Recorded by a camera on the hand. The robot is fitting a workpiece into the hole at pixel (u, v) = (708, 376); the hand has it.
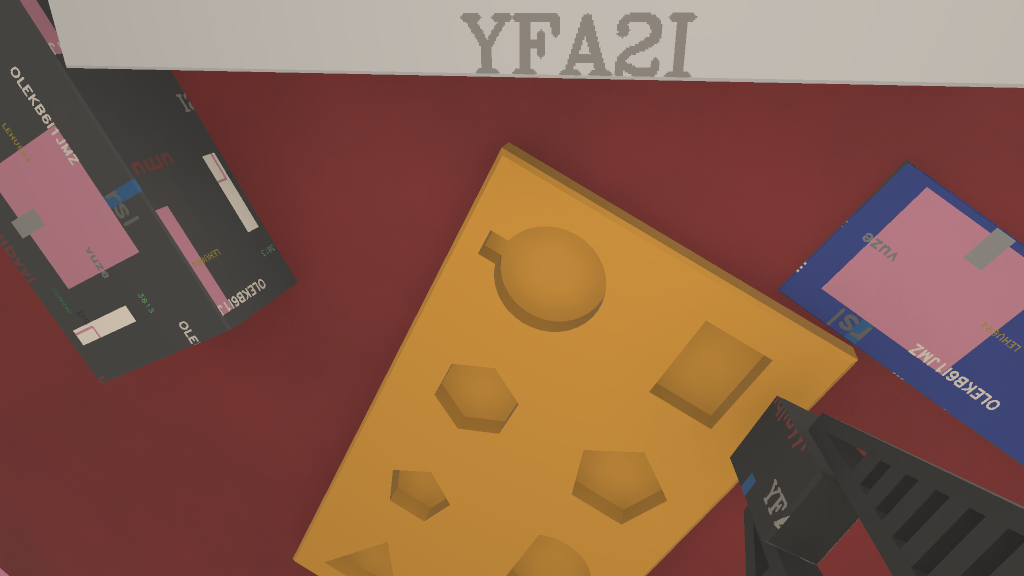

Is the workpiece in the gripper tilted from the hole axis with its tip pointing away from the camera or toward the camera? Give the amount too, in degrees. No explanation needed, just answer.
away, 1°
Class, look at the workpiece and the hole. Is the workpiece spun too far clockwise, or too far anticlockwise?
anticlockwise
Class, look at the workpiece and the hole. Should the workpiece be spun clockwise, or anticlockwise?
clockwise
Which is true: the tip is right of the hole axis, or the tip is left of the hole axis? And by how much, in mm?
right, 14.6 mm
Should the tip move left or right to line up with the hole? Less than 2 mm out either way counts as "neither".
left
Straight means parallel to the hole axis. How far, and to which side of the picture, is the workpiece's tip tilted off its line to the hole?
11° to the left
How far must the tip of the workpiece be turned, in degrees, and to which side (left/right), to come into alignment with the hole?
11 degrees, right
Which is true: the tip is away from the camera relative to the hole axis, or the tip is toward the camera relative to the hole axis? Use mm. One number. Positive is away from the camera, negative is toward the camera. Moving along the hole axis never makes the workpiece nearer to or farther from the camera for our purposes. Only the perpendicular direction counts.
12.5
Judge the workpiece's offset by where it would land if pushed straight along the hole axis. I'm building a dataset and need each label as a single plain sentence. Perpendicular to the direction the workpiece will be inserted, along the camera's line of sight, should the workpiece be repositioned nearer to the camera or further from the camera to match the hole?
It should be repositioned nearer to the camera.
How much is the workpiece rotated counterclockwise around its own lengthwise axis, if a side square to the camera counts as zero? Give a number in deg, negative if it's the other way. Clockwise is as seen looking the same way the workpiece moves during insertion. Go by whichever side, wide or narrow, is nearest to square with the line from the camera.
34
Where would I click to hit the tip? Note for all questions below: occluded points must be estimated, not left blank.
(775, 436)
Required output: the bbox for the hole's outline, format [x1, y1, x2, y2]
[649, 320, 772, 429]
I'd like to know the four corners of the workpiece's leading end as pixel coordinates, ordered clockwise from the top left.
(776, 397), (819, 418), (774, 474), (733, 454)
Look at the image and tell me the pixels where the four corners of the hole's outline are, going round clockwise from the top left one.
(705, 320), (772, 360), (711, 429), (649, 391)
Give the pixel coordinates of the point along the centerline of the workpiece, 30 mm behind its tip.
(819, 521)
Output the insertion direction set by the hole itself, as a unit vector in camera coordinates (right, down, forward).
[0.26, -0.40, 0.88]
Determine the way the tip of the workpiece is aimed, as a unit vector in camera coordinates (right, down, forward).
[0.08, -0.36, 0.93]
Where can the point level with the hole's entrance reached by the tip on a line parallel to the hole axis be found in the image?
(772, 417)
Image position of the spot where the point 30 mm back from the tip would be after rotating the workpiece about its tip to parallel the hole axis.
(789, 524)
